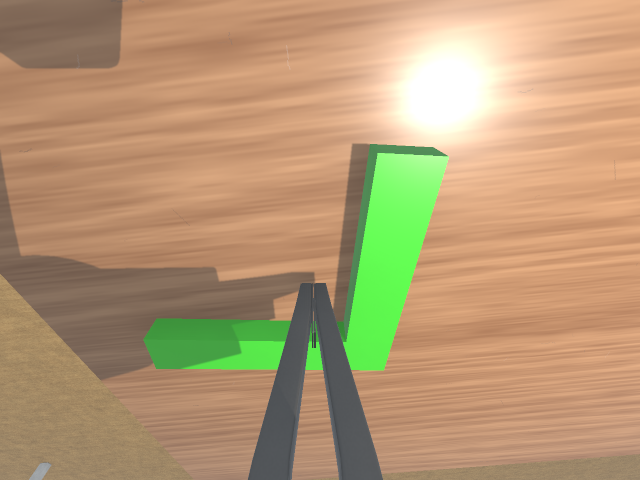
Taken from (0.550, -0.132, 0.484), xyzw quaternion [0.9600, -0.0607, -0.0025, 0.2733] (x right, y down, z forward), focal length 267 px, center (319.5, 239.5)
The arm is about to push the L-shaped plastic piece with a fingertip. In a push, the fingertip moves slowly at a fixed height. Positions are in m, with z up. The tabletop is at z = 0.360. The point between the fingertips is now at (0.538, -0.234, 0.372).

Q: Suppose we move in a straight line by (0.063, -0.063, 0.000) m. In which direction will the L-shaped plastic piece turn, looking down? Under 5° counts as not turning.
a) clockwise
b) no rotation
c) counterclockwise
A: a

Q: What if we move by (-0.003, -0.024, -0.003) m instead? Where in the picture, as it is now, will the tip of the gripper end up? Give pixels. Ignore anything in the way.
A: (312, 316)
